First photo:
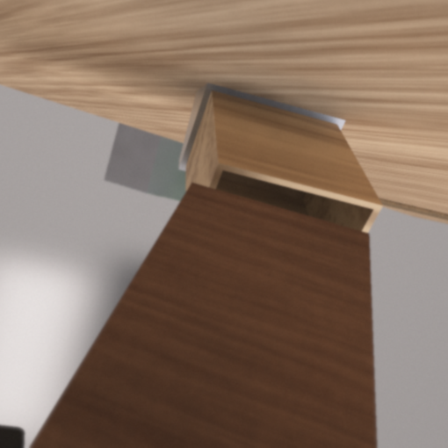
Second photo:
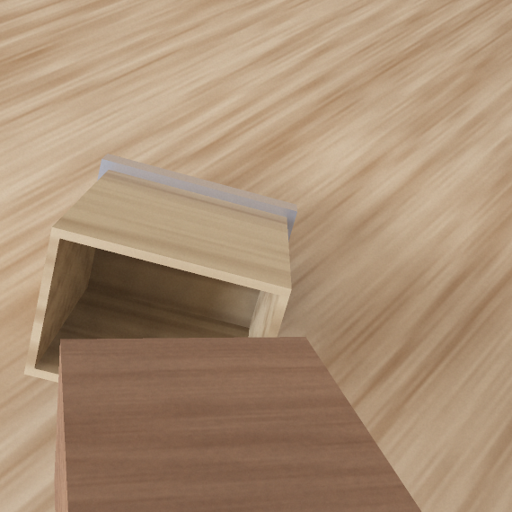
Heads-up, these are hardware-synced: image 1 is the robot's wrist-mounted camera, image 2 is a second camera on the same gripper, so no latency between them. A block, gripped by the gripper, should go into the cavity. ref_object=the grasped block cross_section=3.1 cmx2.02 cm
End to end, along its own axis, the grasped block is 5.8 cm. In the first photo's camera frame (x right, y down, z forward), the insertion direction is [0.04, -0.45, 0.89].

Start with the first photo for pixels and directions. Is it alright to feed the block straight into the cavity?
No. Tilt the block's rear end 14° to the right and 8° further from the camera, pivoting on its leading end. Roll it 8° clockwise, as seen from its rear end. Move the block 3.7 mm to the right and 5.7 mm further from the camera. Then slide it straight in.
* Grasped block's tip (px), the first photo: (265, 252)
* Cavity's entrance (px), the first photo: (280, 230)
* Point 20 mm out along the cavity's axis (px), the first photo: (297, 302)
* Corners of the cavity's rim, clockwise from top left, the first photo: (222, 170), (373, 209), (332, 285), (192, 250)
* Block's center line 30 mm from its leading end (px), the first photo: (230, 381)
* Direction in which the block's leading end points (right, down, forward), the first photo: [0.32, -0.36, 0.88]
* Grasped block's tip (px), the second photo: (181, 405)
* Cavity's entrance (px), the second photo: (155, 332)
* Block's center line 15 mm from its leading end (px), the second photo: (203, 480)
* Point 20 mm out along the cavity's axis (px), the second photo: (129, 403)
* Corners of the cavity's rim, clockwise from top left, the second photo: (59, 238), (280, 295), (242, 419), (34, 368)
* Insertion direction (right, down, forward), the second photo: [0.00, -0.32, 0.95]
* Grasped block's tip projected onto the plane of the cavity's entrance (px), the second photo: (191, 361)
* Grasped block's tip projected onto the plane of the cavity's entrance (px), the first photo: (257, 212)
